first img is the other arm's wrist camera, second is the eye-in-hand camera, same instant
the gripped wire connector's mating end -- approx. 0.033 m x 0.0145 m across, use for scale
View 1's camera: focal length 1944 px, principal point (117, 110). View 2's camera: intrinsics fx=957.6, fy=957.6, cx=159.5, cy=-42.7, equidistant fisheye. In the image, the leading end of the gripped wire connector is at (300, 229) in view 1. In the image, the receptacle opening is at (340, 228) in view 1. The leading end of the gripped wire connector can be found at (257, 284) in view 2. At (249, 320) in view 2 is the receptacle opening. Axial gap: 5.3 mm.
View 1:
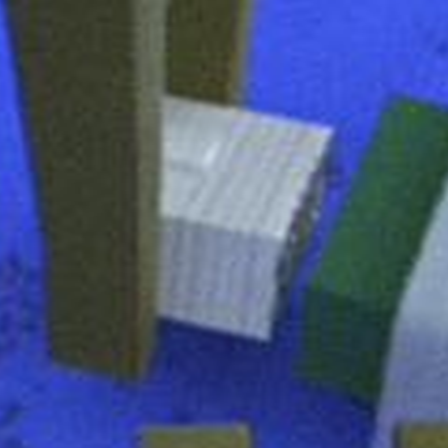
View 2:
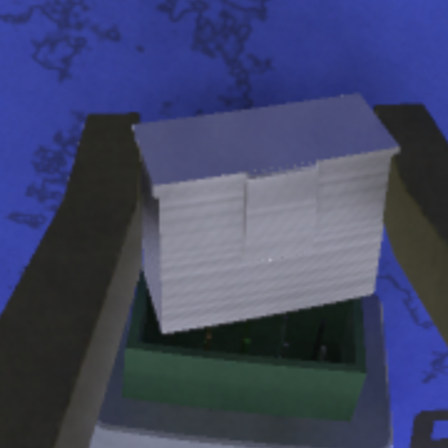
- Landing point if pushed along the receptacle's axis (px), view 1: (339, 241)

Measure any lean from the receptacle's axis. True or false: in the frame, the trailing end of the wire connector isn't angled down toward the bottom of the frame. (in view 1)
False

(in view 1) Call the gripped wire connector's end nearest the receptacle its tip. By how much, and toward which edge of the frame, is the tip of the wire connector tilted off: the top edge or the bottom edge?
5° toward the top edge

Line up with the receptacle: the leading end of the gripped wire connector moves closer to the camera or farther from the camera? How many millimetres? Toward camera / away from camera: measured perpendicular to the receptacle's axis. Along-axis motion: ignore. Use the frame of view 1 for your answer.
2.4 mm closer
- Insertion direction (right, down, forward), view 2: [-0.07, 0.90, 0.42]
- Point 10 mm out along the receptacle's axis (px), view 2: (257, 275)

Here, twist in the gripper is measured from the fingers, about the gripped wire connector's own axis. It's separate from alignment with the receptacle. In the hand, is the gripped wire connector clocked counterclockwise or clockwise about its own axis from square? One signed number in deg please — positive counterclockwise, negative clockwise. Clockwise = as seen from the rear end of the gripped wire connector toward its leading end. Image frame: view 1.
11
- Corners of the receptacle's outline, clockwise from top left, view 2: (149, 276), (352, 297), (356, 364), (137, 341)
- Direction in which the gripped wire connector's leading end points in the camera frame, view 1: [0.96, 0.20, -0.22]

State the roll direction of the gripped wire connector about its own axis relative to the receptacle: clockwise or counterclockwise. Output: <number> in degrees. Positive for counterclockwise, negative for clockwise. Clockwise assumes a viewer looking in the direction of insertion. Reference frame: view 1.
18
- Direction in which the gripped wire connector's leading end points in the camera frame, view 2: [0.02, 0.92, 0.39]
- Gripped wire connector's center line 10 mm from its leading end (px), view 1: (226, 213)
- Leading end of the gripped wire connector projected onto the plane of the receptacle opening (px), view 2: (252, 308)
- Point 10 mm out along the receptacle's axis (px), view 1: (267, 206)
